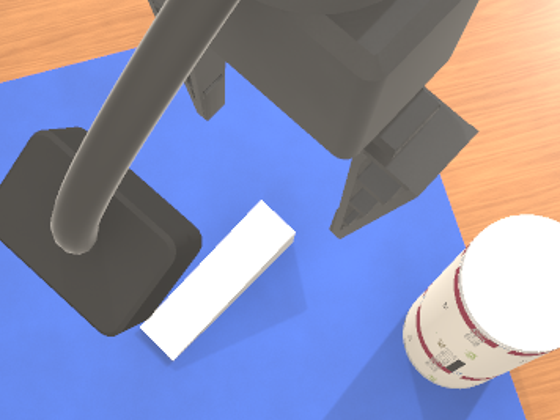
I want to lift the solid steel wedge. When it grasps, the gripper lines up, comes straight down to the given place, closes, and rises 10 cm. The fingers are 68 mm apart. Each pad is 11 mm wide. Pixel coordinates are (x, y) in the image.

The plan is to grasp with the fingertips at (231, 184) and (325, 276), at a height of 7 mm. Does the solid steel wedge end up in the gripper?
Yes
